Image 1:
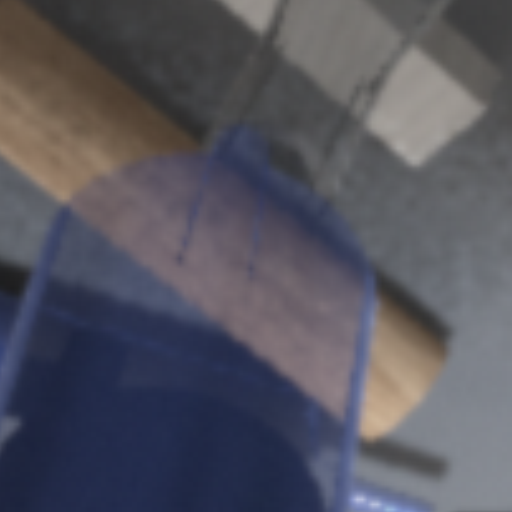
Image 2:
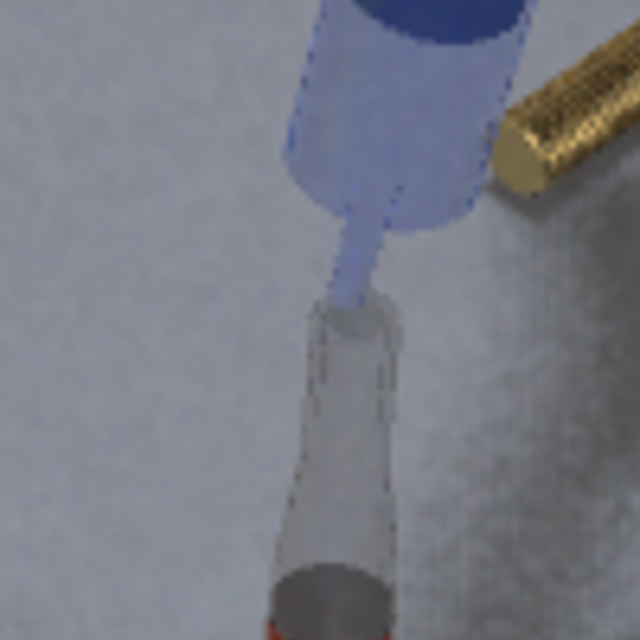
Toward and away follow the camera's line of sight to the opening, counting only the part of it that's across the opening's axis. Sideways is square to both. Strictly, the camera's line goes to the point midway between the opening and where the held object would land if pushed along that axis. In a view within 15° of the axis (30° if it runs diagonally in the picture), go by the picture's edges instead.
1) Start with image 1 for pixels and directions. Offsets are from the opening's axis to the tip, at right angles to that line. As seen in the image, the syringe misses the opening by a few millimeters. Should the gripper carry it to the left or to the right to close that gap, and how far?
To the right, 2.2 mm
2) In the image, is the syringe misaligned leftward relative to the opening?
Yes
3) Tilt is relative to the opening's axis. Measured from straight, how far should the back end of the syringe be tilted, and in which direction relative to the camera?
4.8°, away from the camera
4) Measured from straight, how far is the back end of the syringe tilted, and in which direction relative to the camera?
4.8°, toward the camera
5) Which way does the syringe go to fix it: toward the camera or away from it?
Away from the camera, 1.7 mm.
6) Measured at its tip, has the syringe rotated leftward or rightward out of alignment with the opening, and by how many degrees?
Leftward, 7.2°
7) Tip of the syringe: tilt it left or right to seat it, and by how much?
Right by 7.2°
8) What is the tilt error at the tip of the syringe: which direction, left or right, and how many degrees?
Left, 7.2°
